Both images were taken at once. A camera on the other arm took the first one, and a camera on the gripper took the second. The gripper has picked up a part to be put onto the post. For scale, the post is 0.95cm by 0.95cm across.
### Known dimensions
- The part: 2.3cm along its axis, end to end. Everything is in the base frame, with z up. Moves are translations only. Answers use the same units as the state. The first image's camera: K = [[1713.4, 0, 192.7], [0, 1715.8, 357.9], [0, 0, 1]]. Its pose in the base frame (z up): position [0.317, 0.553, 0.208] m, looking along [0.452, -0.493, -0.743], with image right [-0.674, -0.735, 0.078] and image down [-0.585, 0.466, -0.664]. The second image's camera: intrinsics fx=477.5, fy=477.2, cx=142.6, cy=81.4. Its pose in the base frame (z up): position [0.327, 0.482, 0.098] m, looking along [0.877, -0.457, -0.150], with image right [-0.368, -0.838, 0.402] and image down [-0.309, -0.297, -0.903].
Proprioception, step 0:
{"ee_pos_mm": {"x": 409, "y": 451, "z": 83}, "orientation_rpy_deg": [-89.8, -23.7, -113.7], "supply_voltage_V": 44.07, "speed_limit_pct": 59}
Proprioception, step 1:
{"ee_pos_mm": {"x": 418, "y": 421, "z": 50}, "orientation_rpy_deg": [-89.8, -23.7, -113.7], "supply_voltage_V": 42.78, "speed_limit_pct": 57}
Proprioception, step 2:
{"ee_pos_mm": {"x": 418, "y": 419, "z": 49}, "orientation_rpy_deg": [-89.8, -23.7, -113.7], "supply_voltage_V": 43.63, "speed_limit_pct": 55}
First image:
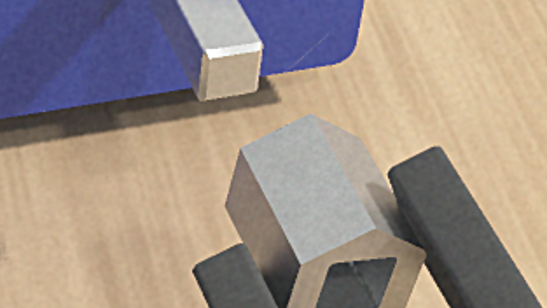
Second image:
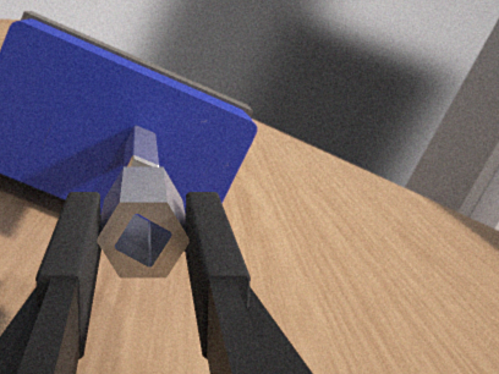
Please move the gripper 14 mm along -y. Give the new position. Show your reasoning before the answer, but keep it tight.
Now at {"x": 418, "y": 419, "z": 49}
Move by {"x": 0, "y": -14, "z": 0}
x: 418 + 0 = 418
y: 419 - 14 = 405
z: 49 + 0 = 49
So: {"x": 418, "y": 405, "z": 49}
